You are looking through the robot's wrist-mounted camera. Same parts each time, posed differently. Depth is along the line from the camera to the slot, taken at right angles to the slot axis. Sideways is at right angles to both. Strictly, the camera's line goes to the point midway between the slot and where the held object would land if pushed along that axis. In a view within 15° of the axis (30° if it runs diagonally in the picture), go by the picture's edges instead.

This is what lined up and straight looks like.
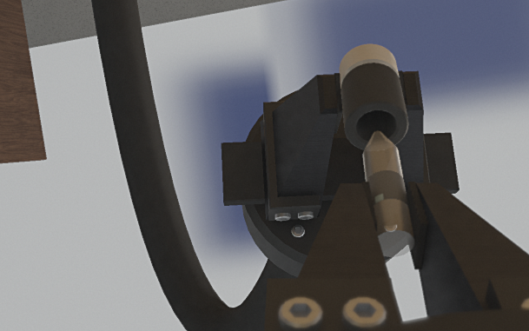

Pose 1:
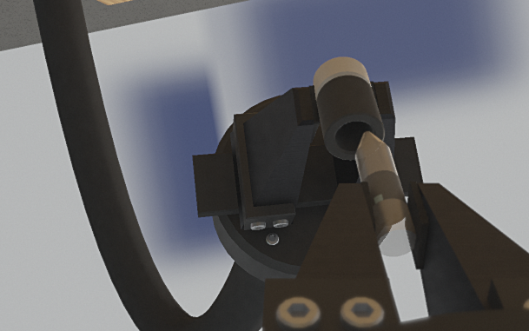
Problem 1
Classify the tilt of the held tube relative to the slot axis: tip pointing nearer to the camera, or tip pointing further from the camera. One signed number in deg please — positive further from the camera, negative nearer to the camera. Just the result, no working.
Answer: 0.0
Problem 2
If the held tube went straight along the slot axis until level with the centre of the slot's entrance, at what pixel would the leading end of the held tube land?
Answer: (363, 119)
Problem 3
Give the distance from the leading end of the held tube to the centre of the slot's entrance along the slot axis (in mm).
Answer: 6 mm

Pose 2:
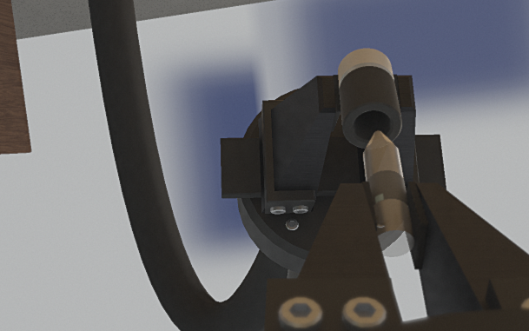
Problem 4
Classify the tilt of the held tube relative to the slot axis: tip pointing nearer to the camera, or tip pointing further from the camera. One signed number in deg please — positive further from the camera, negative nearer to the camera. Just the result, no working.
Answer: 0.0
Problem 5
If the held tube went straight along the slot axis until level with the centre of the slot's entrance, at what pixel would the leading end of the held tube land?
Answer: (374, 106)
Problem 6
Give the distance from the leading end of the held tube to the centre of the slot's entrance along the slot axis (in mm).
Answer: 11 mm

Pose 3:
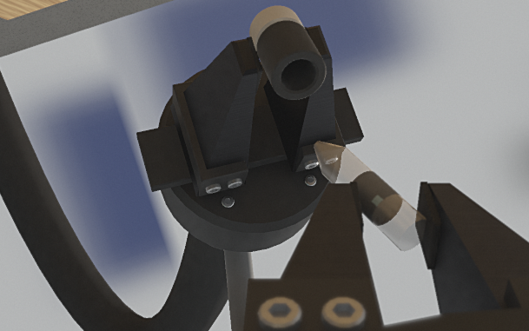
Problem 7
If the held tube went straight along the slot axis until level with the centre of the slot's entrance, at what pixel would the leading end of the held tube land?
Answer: (285, 79)
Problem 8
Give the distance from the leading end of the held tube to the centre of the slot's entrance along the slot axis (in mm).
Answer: 29 mm
